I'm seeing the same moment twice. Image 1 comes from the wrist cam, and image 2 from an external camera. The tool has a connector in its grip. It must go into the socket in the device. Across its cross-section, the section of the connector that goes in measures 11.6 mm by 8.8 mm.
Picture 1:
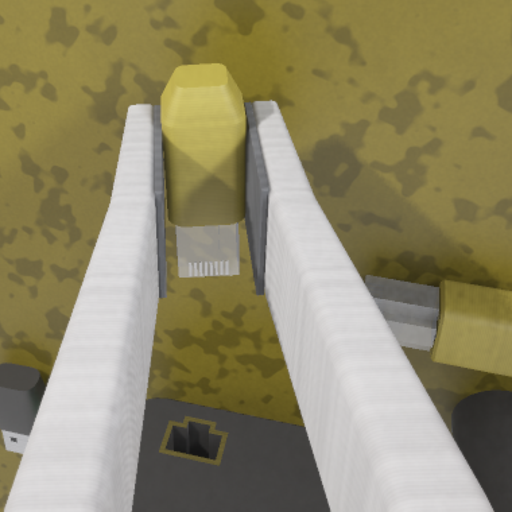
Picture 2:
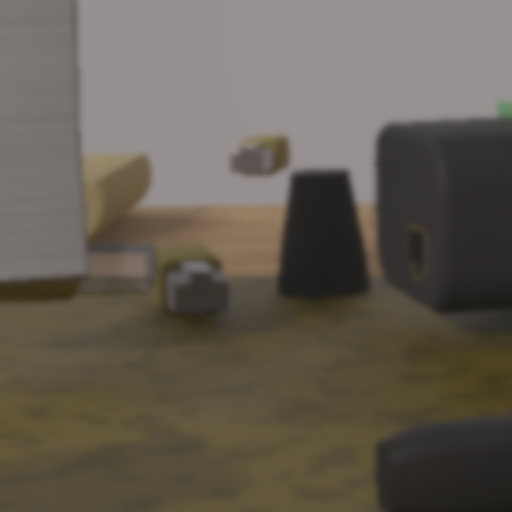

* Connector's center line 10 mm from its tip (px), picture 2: x=100, y=265
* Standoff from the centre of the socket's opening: 53.9 mm
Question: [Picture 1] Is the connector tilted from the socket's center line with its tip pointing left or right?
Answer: Right
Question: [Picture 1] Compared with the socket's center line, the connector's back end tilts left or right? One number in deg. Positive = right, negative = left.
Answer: -2
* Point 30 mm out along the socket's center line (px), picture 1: x=192, y=349
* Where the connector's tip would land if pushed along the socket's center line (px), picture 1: x=207, y=445
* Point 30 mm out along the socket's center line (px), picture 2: x=272, y=258
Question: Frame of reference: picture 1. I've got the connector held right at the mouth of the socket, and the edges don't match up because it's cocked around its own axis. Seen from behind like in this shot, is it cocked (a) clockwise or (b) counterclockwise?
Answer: b
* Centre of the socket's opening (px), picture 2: x=417, y=248
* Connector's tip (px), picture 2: x=150, y=264
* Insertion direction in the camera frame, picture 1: [0.03, 0.85, 0.53]
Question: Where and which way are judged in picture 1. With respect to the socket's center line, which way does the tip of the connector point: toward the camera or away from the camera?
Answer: Away
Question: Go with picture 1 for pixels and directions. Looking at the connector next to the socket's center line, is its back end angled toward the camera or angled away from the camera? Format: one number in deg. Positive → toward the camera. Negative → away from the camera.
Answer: +2
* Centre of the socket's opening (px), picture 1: x=193, y=442
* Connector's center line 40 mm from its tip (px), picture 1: x=201, y=89
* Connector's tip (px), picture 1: x=208, y=265
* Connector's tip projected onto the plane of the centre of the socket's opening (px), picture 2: x=412, y=246
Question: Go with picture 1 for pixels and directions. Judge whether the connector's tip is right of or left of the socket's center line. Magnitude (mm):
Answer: Right, 3.3 mm
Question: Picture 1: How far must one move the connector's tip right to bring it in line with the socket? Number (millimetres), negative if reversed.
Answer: -3.3
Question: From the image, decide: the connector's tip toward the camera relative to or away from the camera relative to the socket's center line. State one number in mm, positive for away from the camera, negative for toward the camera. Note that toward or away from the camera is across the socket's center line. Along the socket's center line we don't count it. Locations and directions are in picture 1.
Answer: -0.8
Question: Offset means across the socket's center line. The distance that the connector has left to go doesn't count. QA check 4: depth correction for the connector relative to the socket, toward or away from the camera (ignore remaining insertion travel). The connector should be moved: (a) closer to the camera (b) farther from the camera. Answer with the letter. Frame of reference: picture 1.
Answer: b
